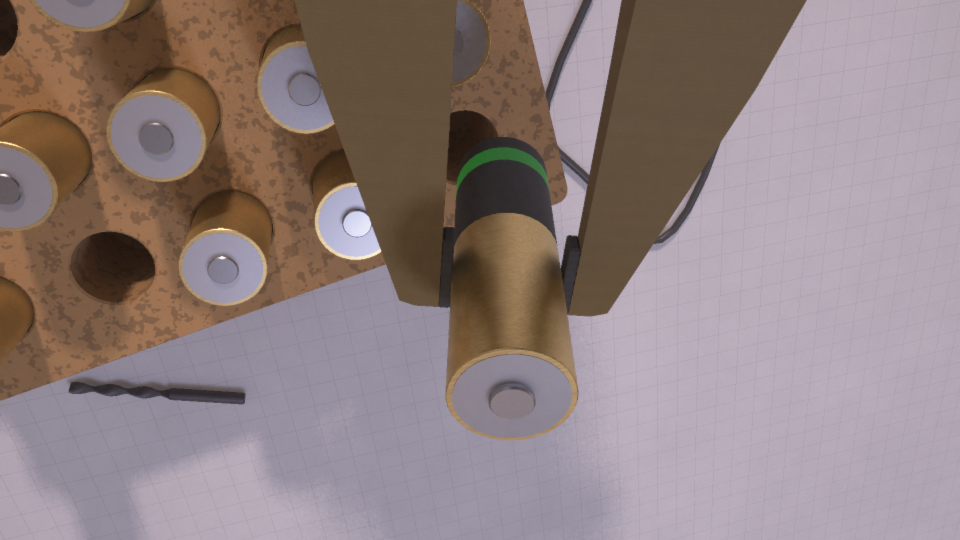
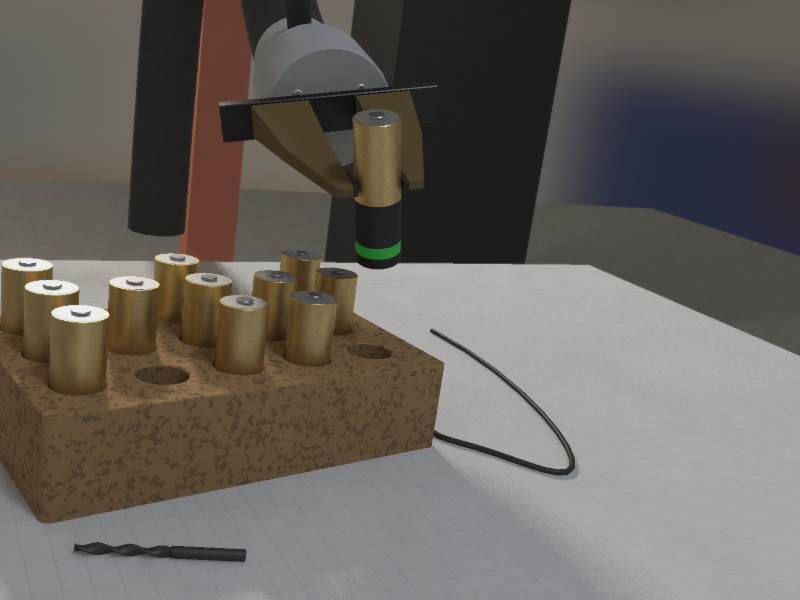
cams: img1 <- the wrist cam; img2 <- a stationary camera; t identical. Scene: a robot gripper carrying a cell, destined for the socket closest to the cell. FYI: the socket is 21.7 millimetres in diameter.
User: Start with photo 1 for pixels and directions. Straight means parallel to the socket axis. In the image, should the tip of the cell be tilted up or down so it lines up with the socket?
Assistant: down

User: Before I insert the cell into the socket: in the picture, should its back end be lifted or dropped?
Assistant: Lifted

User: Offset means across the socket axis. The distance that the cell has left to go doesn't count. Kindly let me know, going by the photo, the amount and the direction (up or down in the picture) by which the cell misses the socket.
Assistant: Up, 4.8 mm

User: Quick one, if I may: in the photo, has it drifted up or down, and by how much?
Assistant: Up, 4.8 mm

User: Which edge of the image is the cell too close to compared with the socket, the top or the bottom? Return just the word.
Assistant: top

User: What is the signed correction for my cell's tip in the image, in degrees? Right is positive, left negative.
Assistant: -12°

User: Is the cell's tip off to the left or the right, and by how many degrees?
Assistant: The right, 12°

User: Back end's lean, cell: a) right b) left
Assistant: b
